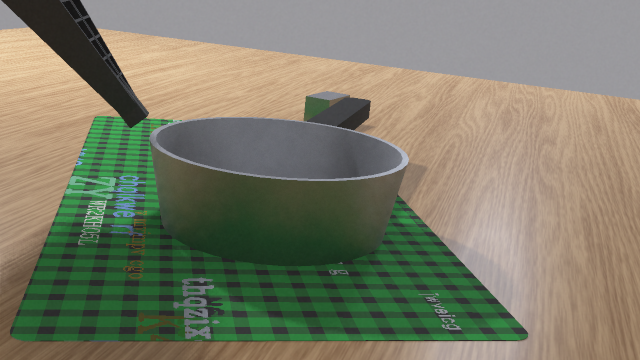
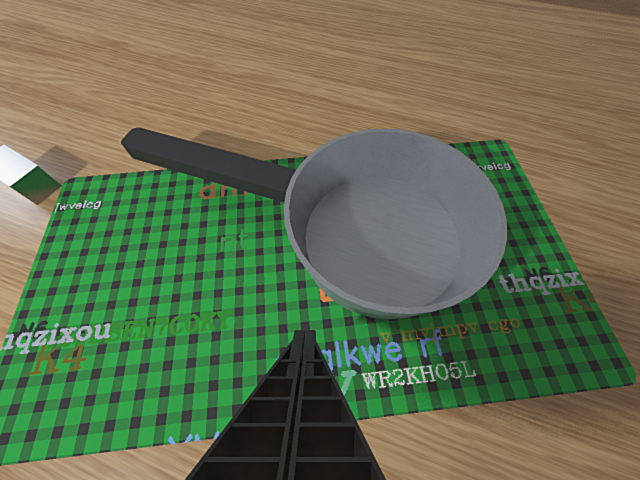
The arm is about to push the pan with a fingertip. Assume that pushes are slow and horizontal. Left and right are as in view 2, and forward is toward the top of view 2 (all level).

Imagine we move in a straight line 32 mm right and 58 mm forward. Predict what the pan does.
It slides along with almost no turn.

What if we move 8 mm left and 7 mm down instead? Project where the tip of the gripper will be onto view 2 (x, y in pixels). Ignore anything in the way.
[292, 342]
